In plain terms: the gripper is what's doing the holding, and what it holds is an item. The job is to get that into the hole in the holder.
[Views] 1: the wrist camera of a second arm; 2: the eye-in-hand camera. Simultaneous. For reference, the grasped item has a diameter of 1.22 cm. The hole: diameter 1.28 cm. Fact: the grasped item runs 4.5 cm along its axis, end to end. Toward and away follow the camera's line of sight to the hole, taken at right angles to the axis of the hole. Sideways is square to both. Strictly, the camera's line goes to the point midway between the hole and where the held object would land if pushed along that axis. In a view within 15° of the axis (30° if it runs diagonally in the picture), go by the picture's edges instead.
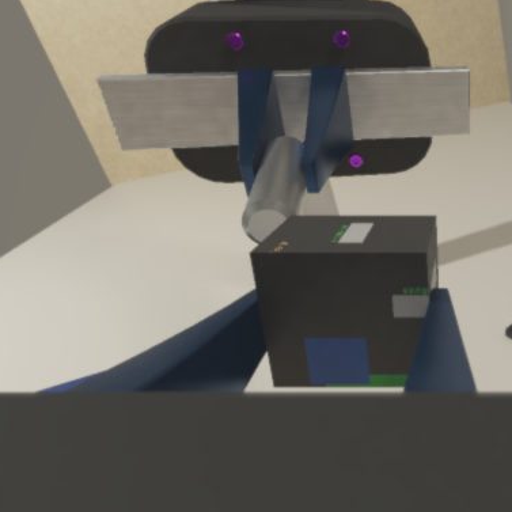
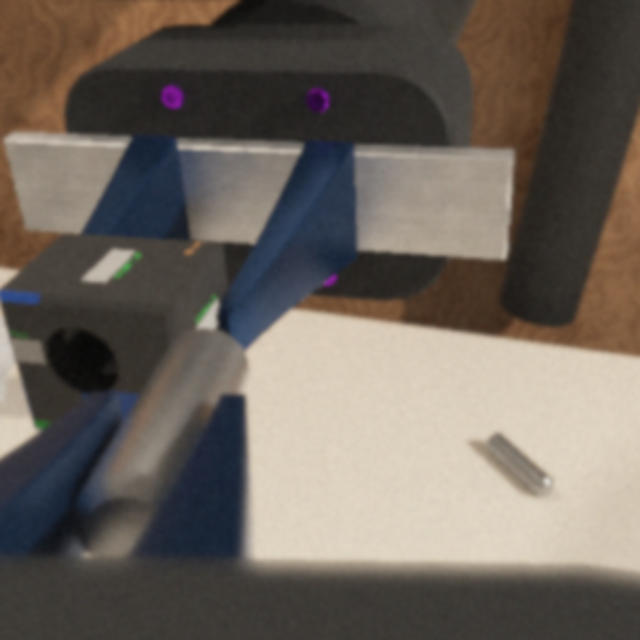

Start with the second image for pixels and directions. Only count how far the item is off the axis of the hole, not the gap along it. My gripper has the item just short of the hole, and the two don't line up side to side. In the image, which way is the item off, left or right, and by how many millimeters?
Right, 15.2 mm
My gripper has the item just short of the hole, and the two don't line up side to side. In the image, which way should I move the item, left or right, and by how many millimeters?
Left, 15.2 mm
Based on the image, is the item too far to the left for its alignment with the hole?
No
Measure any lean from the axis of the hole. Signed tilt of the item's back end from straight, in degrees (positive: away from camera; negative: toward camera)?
-15°
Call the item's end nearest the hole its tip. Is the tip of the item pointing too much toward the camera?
No
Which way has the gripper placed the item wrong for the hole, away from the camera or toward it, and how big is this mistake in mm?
Toward the camera, 20.3 mm.
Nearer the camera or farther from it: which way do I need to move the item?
Farther from it.
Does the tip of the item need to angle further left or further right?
Further right
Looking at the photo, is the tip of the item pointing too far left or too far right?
It's pointing too far left.
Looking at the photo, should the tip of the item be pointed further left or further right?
It should be pointed further right.
